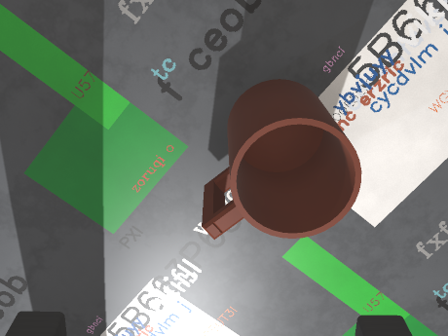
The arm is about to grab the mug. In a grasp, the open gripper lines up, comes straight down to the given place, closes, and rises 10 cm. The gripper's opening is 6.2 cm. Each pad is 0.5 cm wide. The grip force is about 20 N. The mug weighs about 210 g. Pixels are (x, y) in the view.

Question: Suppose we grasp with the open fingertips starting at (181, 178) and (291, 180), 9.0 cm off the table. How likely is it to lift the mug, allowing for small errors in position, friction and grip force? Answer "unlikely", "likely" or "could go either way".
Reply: could go either way
